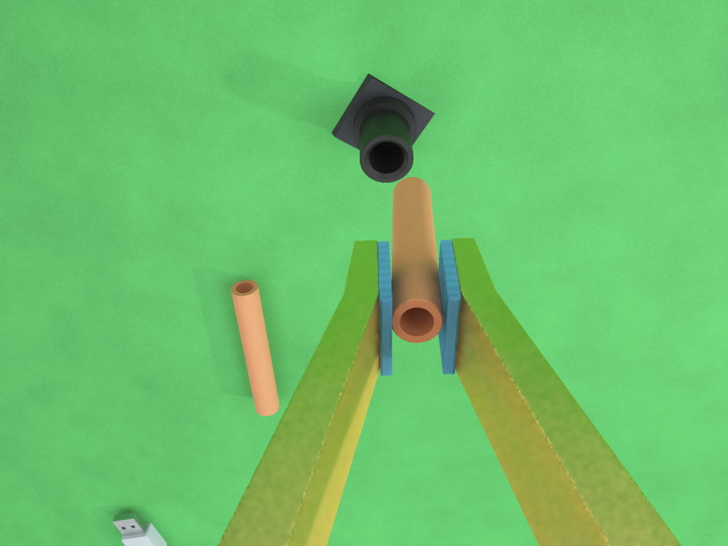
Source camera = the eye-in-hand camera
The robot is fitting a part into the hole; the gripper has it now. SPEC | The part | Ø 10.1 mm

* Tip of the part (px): [411, 194]
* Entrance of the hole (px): [386, 160]
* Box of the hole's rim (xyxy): [368, 144, 404, 175]
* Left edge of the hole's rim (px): [368, 161]
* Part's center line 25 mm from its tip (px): [413, 235]
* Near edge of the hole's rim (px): [385, 144]
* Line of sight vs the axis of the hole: 28.8 deg
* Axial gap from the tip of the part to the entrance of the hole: 23.3 mm
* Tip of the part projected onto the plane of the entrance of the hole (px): [407, 152]
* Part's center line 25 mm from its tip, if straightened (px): [417, 249]

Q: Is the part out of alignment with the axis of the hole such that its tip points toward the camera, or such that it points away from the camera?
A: Away

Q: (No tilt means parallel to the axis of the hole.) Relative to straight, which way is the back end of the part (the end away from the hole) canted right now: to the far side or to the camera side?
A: Camera side

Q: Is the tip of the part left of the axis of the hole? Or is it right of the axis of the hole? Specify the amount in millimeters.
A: 6.2 mm right

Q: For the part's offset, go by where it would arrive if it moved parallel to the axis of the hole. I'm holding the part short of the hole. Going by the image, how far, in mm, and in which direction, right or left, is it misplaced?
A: 6.2 mm, right

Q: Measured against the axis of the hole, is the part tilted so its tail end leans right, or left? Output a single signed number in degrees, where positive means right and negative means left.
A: -1.9

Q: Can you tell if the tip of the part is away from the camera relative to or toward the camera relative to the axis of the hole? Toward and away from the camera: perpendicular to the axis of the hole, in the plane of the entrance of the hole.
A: Toward

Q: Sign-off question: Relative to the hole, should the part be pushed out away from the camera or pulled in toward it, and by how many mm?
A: Out away from the camera, 1.7 mm
